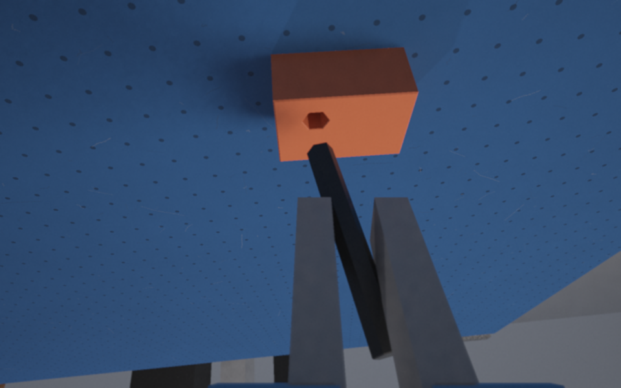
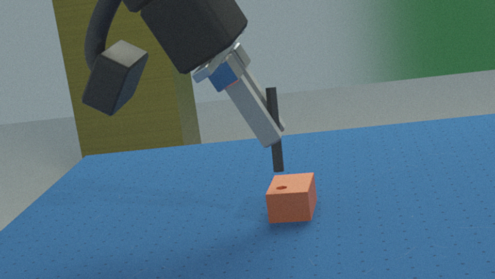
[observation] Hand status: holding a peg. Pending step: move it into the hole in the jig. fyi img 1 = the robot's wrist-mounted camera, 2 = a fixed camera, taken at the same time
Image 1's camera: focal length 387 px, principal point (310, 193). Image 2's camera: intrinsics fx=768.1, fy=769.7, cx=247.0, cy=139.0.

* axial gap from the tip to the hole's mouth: 12 mm
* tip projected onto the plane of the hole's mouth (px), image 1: (315, 120)
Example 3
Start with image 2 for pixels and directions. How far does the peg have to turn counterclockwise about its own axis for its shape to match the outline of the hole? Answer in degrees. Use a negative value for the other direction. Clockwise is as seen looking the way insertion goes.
0
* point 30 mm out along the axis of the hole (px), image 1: (326, 204)
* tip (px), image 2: (279, 171)
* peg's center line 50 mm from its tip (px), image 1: (377, 318)
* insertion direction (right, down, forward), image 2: [0.13, 0.96, 0.24]
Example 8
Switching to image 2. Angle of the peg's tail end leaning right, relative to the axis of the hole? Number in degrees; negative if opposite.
2
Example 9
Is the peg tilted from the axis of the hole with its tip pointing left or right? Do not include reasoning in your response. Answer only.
left
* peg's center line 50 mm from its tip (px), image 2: (271, 99)
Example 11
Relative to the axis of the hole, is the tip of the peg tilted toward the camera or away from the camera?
toward
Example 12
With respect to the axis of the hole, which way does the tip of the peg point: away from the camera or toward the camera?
toward
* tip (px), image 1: (319, 150)
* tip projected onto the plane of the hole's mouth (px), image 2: (281, 187)
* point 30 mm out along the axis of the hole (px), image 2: (276, 146)
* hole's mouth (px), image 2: (281, 187)
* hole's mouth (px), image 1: (315, 121)
